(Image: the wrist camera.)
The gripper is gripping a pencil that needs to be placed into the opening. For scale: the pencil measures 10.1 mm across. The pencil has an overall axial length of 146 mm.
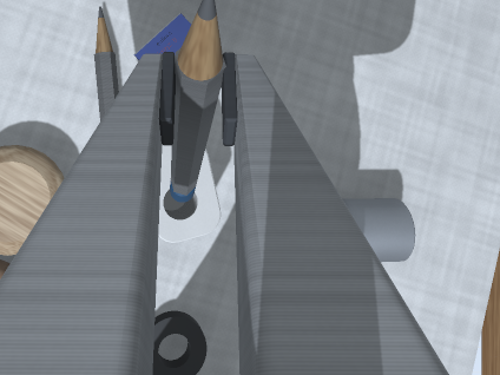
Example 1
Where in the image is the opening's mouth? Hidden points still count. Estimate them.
[180, 202]
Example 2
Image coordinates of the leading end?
[182, 190]
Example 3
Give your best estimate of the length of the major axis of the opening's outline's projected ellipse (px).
36
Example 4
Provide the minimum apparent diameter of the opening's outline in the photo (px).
34
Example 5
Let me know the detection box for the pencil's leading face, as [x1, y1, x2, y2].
[172, 180, 191, 200]
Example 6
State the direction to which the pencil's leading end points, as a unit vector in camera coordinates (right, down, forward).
[-0.06, 0.38, 0.92]
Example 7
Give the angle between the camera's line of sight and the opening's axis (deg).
11
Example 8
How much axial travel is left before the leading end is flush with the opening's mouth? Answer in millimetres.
Hard to tell when looking along the axis: probably 0 to 12 mm. A look from the side would help.
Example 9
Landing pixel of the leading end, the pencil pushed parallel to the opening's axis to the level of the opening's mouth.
[179, 188]
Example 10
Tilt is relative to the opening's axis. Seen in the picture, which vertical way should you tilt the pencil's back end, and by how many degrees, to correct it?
Down, 17°
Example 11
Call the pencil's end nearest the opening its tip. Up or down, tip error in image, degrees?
Down 17°
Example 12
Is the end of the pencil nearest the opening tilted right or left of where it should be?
right
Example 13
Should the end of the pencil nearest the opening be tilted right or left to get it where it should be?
left
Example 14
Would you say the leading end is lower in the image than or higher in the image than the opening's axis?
Higher
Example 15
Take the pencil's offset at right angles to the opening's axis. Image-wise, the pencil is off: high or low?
High
